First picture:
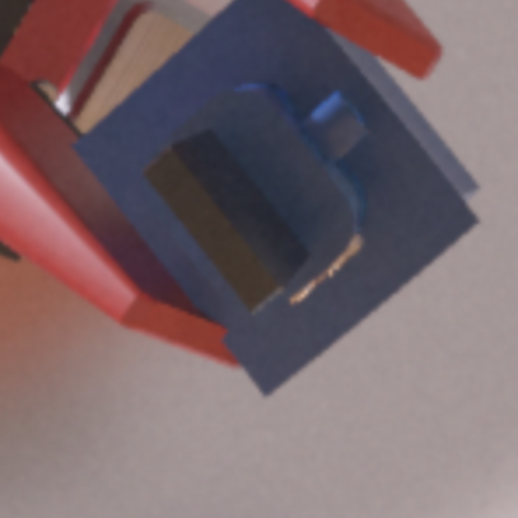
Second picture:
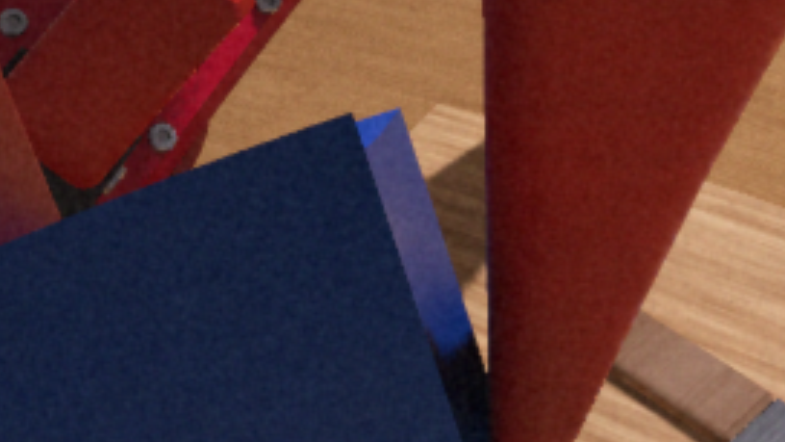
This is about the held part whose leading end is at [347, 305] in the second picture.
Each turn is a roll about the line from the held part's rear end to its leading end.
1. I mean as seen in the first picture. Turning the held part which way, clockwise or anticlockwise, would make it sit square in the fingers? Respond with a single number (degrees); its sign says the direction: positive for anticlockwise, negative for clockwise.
+17
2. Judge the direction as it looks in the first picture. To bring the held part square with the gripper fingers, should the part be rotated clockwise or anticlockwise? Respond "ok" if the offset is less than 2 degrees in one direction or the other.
Anticlockwise
